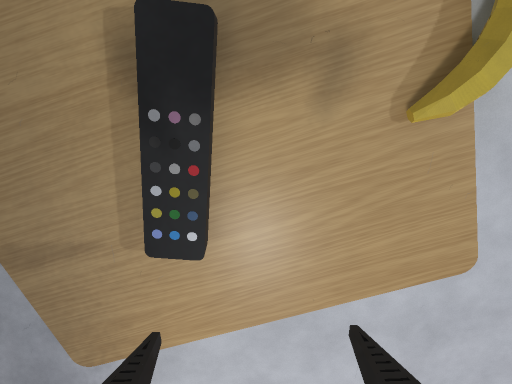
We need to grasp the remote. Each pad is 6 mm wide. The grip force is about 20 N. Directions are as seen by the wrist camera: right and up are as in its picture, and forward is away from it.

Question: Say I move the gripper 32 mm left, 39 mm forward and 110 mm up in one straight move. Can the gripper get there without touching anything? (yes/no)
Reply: yes

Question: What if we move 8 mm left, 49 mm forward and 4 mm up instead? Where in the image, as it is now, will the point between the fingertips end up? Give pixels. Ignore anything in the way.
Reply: (242, 284)

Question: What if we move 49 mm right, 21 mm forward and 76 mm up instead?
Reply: (357, 155)
